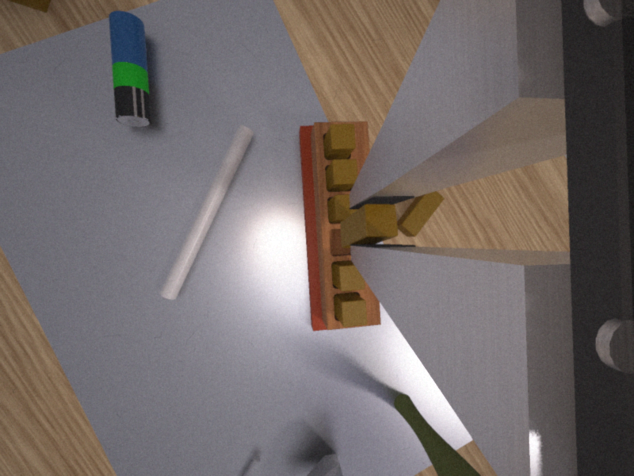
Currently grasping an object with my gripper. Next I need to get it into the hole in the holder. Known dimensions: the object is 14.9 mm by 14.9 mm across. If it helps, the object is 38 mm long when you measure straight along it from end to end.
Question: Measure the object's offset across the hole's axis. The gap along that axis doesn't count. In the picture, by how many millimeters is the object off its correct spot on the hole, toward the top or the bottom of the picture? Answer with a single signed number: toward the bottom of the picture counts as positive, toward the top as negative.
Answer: -4 mm

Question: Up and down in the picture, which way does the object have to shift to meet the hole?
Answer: Down

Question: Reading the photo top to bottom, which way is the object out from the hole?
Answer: Toward the top

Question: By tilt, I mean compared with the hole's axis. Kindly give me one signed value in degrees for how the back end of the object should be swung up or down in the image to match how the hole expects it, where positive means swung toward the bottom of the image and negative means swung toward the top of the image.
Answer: +9°

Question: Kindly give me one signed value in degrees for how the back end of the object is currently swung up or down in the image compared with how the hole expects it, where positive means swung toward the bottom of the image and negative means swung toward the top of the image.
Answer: -9°

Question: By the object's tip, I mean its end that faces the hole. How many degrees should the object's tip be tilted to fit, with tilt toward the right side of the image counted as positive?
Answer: 5°

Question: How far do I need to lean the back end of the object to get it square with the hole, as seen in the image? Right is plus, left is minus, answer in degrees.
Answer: -5°
